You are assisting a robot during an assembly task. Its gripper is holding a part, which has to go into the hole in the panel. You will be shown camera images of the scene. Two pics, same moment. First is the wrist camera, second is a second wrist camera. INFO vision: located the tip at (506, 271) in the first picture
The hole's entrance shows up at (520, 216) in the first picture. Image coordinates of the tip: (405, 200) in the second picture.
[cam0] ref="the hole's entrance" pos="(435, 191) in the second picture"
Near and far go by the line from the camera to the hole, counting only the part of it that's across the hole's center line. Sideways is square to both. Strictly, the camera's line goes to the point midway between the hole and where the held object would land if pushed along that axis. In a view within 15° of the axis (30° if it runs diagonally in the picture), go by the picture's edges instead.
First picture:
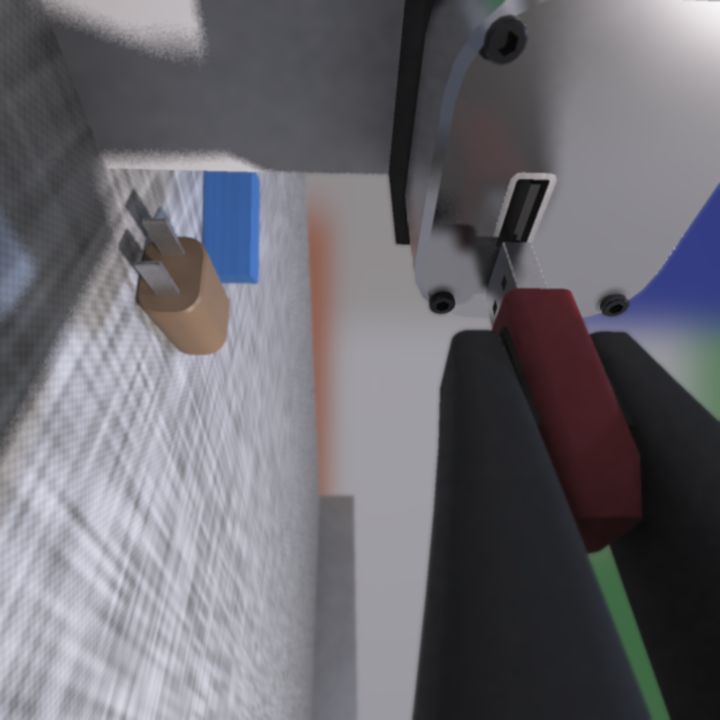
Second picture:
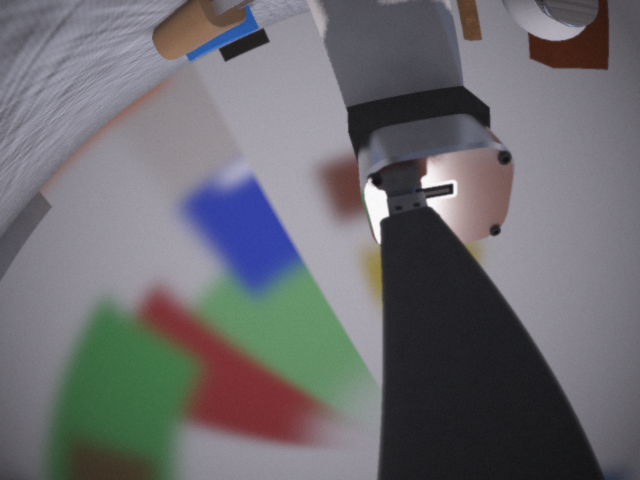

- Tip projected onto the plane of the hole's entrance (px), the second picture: (405, 197)
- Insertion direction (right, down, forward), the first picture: [-0.02, -0.79, 0.62]
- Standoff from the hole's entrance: 1.0 mm
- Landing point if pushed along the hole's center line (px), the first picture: (504, 267)
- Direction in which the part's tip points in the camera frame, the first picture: [-0.02, -0.79, 0.62]
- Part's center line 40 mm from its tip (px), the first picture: (579, 510)

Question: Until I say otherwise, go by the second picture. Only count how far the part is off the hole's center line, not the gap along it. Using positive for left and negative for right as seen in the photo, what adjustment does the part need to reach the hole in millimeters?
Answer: -9.6 mm
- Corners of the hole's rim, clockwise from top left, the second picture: (415, 189), (453, 182), (453, 194), (416, 200)
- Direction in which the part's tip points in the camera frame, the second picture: [0.08, -0.74, 0.67]
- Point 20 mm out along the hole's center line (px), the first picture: (557, 314)

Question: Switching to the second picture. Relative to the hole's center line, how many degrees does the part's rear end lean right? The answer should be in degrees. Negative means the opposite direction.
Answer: 0
